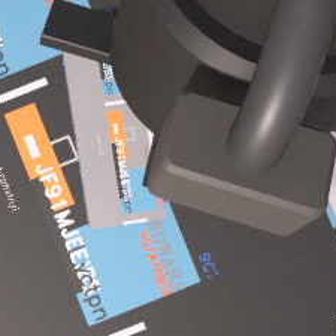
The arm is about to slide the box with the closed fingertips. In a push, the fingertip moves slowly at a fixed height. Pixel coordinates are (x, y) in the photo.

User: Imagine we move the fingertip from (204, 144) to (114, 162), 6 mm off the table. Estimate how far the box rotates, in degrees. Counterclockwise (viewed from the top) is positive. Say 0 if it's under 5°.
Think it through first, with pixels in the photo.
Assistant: In the photo, it goes mostly left.
The center of mass is at (111, 134).
The push's line passes below the center of mass.
Pushing left, below the center of mass, turns it clockwise.
Answer: -19
